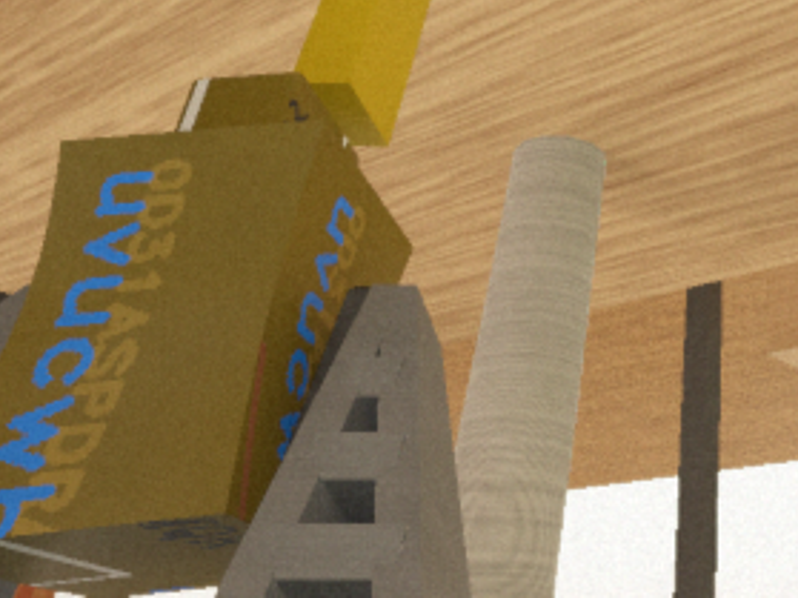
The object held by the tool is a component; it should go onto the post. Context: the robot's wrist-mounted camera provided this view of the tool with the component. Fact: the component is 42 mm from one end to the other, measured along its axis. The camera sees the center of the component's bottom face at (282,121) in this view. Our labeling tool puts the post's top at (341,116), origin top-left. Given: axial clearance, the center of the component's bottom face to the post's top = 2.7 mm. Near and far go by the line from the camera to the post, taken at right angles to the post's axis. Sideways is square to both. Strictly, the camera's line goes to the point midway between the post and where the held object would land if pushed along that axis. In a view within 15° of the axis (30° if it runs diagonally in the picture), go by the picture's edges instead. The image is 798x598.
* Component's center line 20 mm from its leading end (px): (230,299)
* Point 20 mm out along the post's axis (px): (284,287)
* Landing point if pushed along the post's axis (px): (290,100)
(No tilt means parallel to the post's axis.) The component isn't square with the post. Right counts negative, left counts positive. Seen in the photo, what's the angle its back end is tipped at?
-4°
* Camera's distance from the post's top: 12.1 cm
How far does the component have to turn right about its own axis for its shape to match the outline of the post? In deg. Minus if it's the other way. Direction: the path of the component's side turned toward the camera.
1
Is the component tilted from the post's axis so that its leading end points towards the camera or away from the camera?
Away
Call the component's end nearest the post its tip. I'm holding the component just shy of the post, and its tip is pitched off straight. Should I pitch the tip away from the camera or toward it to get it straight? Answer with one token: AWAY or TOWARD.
TOWARD
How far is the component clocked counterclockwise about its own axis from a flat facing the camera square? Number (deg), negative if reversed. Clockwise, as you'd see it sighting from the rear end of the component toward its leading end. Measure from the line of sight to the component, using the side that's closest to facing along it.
28
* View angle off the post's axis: 64°
